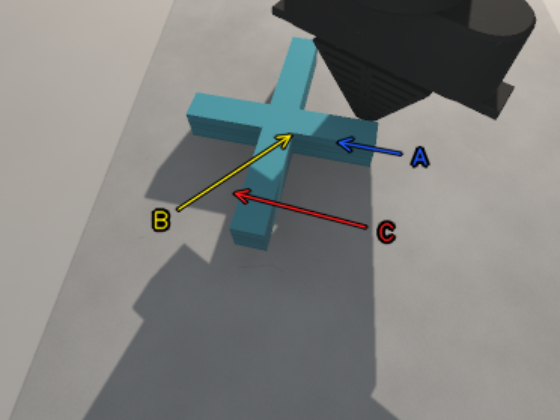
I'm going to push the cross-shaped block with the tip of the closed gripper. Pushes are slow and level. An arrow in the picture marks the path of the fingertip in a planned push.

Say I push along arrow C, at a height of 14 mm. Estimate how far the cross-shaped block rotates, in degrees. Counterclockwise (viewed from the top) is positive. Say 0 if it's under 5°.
-22
